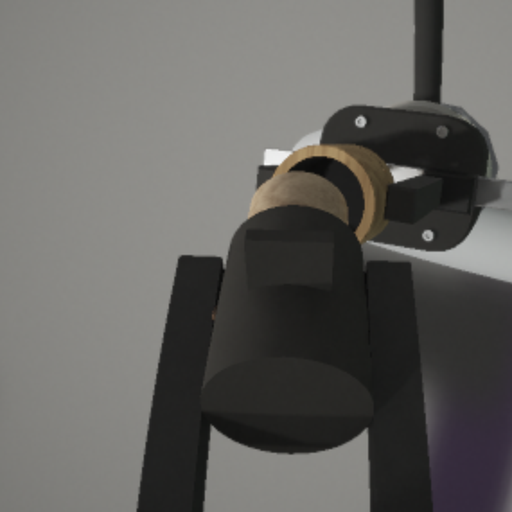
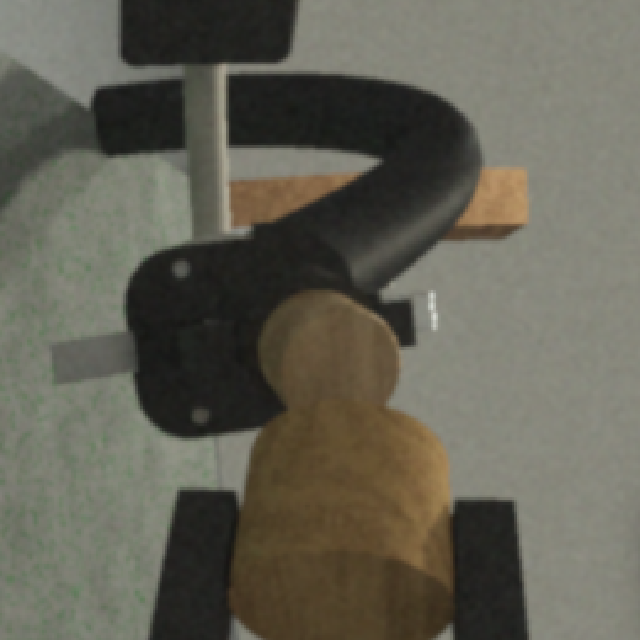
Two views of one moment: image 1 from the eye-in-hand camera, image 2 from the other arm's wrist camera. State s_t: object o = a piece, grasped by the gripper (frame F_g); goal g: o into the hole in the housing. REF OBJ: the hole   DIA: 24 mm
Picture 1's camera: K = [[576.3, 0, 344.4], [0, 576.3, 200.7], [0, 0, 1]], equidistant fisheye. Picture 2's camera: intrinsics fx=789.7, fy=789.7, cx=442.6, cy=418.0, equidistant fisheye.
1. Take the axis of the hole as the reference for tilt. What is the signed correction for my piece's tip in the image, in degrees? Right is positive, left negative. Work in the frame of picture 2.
-18°
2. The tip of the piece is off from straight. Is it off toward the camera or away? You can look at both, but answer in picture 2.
toward
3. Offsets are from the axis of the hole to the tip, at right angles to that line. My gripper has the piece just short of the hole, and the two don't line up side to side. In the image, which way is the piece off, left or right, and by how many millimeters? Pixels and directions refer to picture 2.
Left, 2 mm
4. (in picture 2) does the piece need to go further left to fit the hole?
no
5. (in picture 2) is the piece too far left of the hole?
yes
